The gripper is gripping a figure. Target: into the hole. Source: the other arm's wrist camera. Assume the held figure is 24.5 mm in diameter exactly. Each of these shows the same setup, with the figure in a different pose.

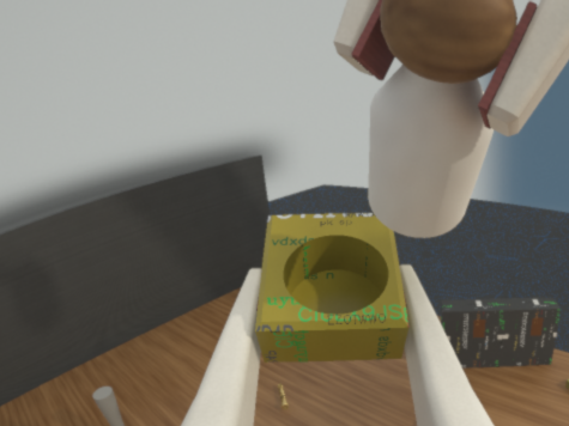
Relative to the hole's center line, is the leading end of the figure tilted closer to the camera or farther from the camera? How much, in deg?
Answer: farther, 15°
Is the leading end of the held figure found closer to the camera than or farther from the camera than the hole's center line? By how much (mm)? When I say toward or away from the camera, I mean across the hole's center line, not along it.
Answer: farther, 4.4 mm
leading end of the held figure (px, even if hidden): (417, 196)
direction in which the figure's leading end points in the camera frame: [0.02, 0.41, 0.91]
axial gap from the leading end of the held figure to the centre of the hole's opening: 25.5 mm

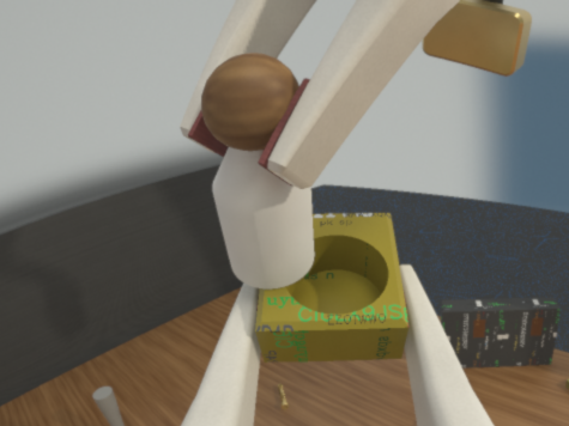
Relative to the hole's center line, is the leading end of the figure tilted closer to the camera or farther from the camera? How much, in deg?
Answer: 0°
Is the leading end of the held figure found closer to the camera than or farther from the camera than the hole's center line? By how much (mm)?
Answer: farther, 7.5 mm
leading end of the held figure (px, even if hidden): (272, 257)
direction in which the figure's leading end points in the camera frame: [-0.02, 0.63, 0.77]
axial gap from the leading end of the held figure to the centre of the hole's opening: 0.2 mm

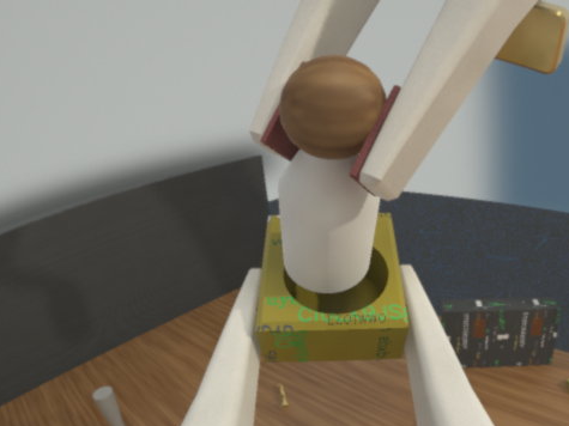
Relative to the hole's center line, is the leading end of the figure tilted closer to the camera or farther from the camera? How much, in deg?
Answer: farther, 4°
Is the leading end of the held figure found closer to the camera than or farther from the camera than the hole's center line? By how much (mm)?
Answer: farther, 3.9 mm
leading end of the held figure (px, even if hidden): (326, 258)
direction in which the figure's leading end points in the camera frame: [-0.06, 0.57, 0.82]
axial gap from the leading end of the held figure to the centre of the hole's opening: 1.2 mm

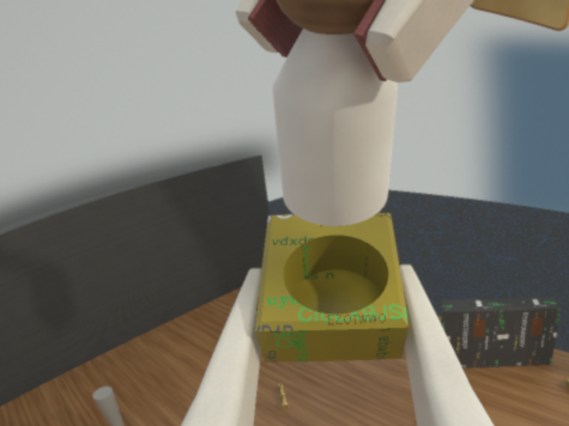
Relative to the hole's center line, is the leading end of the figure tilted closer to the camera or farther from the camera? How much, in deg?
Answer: 0°
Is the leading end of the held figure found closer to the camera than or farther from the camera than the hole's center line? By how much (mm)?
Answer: 0.0 mm
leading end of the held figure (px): (335, 192)
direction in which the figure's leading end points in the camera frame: [-0.02, 0.63, 0.78]
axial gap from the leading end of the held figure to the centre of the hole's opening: 28.1 mm

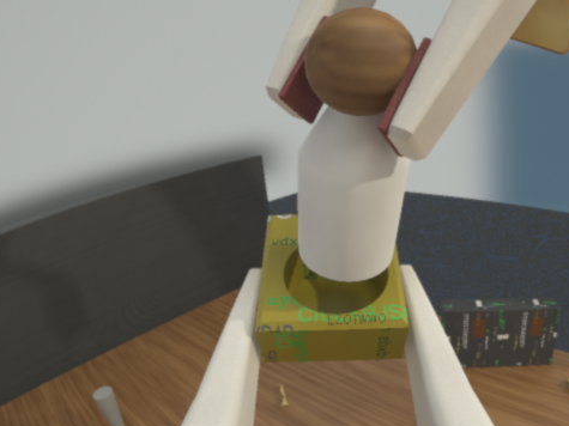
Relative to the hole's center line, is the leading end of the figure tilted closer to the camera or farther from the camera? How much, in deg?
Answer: closer, 3°
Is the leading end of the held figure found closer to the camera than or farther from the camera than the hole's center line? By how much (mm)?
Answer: closer, 1.9 mm
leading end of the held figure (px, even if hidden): (345, 248)
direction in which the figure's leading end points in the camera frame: [-0.06, 0.67, 0.74]
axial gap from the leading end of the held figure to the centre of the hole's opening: 11.1 mm

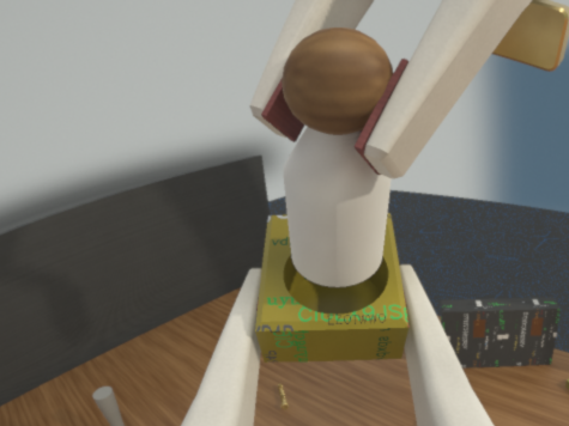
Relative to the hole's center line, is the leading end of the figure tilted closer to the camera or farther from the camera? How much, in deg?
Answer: 0°
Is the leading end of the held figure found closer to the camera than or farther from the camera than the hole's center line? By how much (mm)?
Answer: farther, 0.5 mm
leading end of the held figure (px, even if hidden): (337, 253)
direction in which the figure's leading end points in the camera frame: [-0.02, 0.63, 0.78]
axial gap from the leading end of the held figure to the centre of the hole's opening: 6.9 mm
